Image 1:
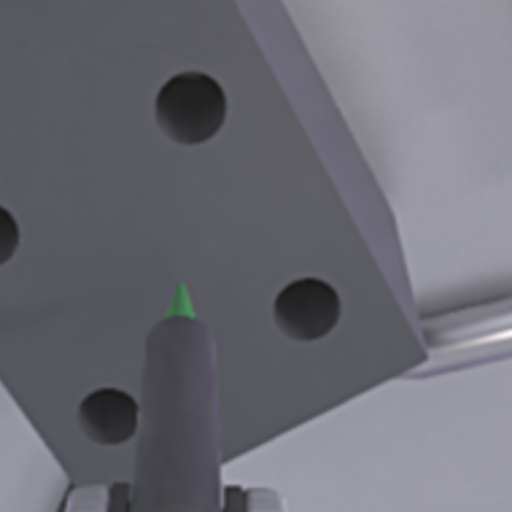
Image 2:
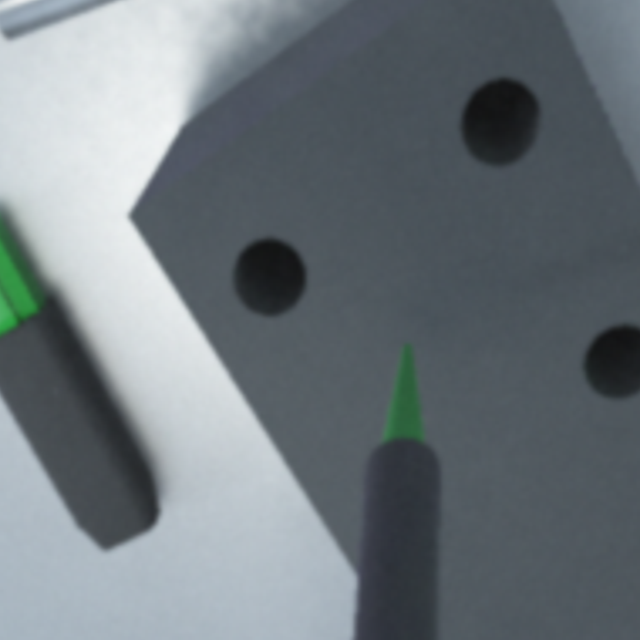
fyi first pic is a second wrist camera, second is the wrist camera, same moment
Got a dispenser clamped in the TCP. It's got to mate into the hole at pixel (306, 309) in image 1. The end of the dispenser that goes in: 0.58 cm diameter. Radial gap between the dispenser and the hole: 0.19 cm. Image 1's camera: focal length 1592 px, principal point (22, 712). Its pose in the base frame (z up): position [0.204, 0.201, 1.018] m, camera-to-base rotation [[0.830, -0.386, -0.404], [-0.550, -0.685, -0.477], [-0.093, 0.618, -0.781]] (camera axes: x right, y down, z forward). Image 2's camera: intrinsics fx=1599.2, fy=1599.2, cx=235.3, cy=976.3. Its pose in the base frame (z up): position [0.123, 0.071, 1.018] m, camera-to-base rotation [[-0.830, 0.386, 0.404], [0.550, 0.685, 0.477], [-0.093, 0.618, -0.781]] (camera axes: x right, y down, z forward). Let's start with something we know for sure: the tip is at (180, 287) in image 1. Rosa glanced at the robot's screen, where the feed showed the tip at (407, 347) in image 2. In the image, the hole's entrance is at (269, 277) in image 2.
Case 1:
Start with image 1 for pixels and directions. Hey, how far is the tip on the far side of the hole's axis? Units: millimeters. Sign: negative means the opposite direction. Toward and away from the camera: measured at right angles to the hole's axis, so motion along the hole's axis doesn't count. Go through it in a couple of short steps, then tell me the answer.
Image 1: tip at (180, 287), hole at (306, 309)
Image 2: tip at (407, 347), hole at (269, 277)
Let g be the gap along the axis, d the offset away from image 1's camera, and s the offset to the right in image 1
s ≈ -17.3 mm
In image 1 it looks -5.6 mm out along the axis: 0.41 g + 0.91 d + 0.08 s = -5.6
In image 2 it looks 2.8 mm out along the axis: 0.26 g - 0.89 d + 0.37 s = 2.8
Solving: g = 7.7 mm, d = -8.1 mm
=> -8.1
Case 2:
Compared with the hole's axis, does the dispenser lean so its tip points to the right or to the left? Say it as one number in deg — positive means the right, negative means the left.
-1
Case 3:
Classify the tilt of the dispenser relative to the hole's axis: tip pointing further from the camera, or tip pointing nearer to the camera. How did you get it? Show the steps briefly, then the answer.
Tip at (180, 287)
50 mm back along its center line: (178, 402)
If it were straight, that would be at (174, 469)
The difference has a component of 64.0 px nearer to the camera
At about 8.02 px/mm, that's 64.0 / 8.02 = 8.0 mm
Its rear end leans asin(8.0 / 50) = 9° that way, so its tip points further from the camera
=> Further
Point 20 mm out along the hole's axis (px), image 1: (313, 373)
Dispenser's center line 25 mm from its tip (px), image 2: (403, 448)
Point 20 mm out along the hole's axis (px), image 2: (256, 324)
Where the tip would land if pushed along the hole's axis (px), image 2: (408, 329)
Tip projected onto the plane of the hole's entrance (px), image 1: (181, 265)
